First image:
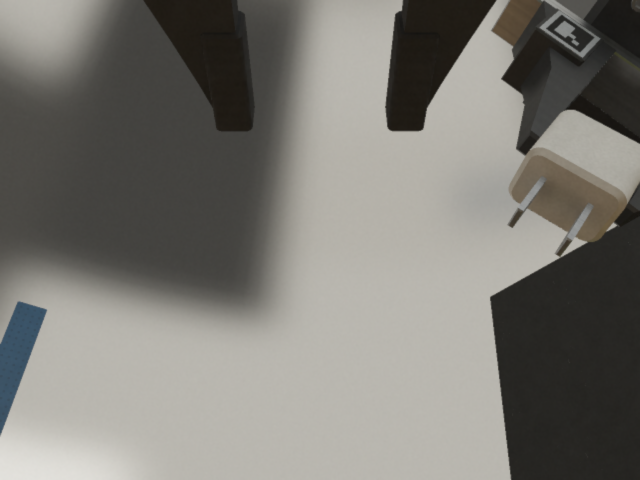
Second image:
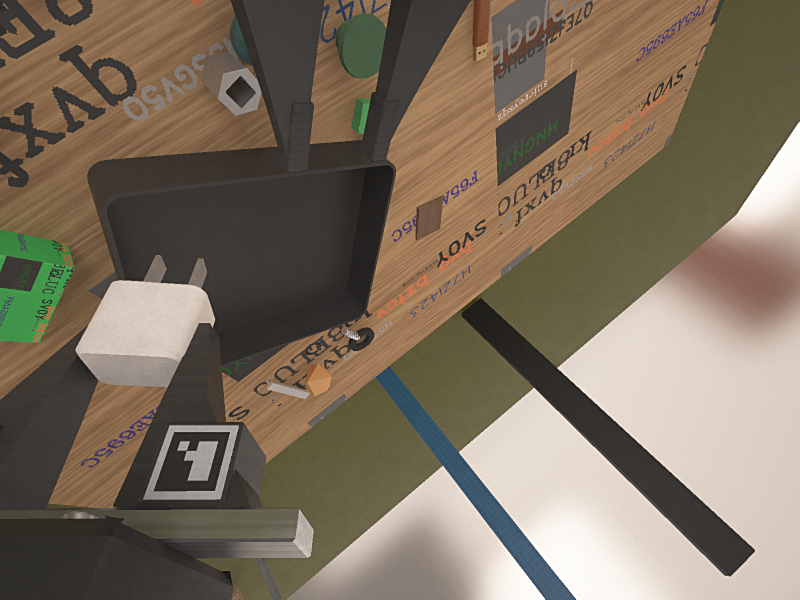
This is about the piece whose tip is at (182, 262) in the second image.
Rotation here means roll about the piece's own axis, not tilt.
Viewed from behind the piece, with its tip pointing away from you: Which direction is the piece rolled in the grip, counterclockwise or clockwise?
clockwise
